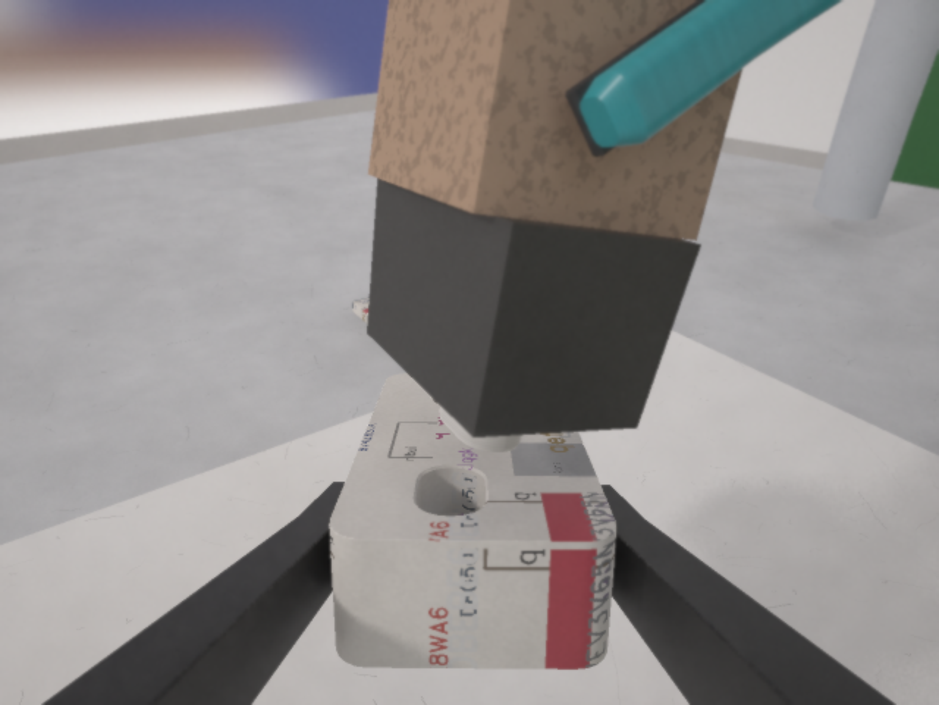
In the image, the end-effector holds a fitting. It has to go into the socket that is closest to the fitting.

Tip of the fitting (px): [478, 429]
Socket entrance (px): [451, 488]
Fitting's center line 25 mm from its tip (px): [510, 257]
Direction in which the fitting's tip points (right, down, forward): [-0.17, 0.94, 0.29]
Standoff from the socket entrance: 9.2 mm
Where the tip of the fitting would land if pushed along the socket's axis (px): [477, 487]
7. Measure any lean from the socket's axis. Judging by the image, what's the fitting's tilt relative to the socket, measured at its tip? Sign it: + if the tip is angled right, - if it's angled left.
-9°
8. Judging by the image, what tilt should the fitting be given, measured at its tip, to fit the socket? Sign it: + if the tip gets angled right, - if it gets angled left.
9°
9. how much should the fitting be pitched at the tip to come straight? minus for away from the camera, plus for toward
+2°
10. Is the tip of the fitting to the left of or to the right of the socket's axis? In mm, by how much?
3.8 mm right
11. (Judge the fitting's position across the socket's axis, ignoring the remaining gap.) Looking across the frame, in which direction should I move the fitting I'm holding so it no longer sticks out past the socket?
To the left.
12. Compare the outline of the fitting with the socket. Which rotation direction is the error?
Counterclockwise
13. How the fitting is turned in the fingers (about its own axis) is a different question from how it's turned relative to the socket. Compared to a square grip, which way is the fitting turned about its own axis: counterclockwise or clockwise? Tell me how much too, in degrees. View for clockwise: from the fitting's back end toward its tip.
2° counterclockwise
